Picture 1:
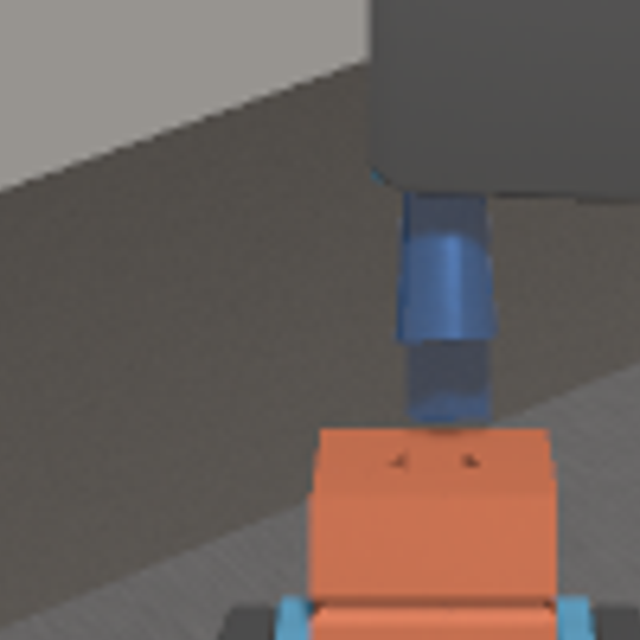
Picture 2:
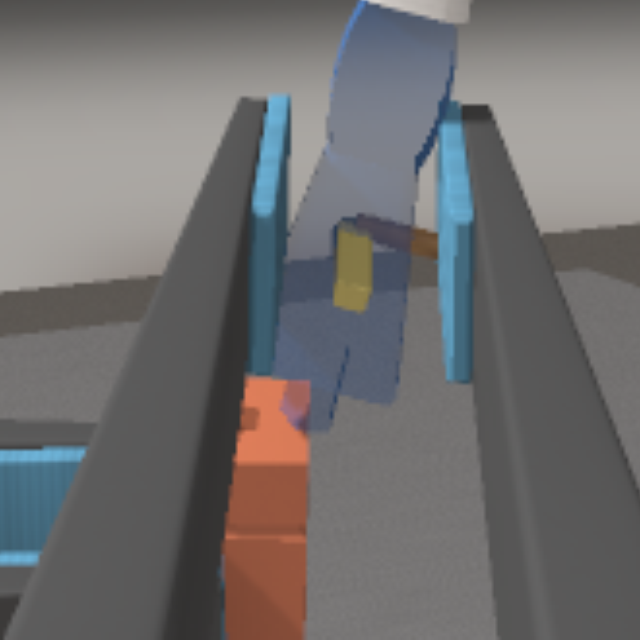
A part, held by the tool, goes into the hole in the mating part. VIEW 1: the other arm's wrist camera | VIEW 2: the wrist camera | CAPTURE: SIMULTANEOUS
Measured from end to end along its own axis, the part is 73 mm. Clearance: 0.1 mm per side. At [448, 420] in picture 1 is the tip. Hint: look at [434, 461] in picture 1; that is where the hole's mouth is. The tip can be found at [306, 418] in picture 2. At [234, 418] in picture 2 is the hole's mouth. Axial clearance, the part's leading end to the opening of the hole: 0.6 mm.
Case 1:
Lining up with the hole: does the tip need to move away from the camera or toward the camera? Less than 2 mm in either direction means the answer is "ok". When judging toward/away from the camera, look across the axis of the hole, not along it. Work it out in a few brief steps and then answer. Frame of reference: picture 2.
Picture 2: tip at [306, 418], hole at [234, 418]
Picture 1: tip at [448, 420], hole at [434, 461]
Let g be the gap along the axis, d the offset away from picture 2's camera, and s the offset to the right in picture 2
s ≈ 7.0 mm
In picture 2 it looks 0.0 mm out along the axis: 0.87 g + 0.5 d - 0.01 s = 0.0
In picture 1 it looks 0.9 mm across the axis (right is positive): -1.0 d - 0.03 s = 0.9
Solving: g = 0.7 mm, d = -1.1 mm
So: ok
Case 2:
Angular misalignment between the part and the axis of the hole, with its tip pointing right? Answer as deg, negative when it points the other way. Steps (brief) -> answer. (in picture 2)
Tip at [306, 418]
30 mm back along its center line: [382, 116]
If it were straight, that would be at [312, 108]
The difference has a component of 70.2 px right
At about 10.39 px/mm, that's 70.2 / 10.39 = 6.8 mm
Its rear end leans asin(6.8 / 30) = 13° that way, so its tip points left
So: -13
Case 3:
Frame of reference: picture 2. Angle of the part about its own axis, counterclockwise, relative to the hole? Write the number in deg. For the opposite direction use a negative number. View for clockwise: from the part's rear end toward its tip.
-1
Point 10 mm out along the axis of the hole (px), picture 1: [434, 292]
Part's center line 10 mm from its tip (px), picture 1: [446, 255]
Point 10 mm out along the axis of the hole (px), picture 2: [236, 315]
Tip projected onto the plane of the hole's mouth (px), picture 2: [306, 425]
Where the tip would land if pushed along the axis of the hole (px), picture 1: [448, 430]
